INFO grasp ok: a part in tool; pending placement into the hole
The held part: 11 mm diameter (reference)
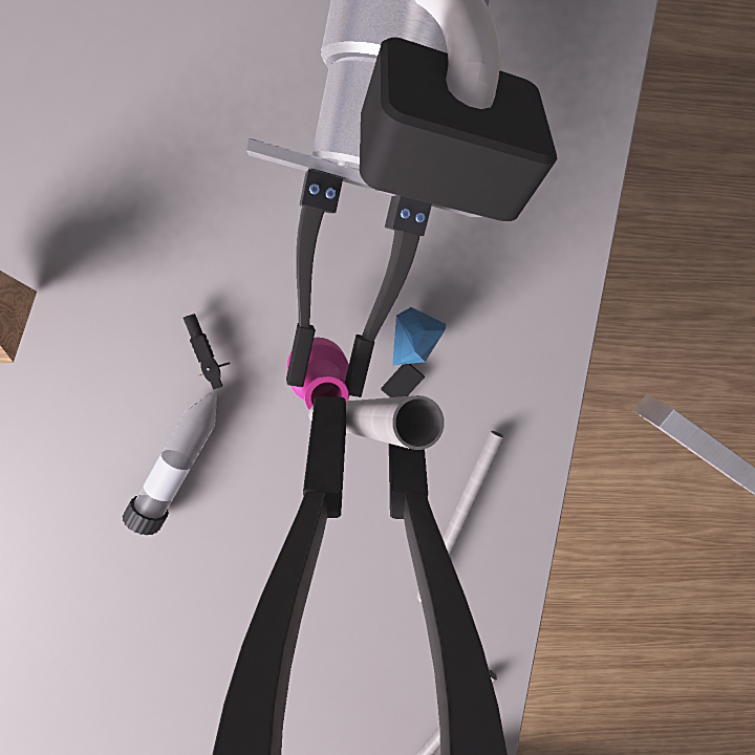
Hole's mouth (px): [326, 397]
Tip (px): [320, 414]
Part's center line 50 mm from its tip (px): [336, 415]
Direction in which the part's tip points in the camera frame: [-0.23, 0.05, 0.97]
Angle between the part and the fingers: 48°
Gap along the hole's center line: 23.5 mm
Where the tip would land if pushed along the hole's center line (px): [315, 397]
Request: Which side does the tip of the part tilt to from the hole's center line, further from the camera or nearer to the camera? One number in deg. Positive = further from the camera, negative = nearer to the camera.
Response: 20
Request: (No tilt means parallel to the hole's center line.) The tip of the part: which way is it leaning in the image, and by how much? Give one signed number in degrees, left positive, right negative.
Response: 8°
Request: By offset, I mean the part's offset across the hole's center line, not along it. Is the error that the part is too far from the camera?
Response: No
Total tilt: 21°
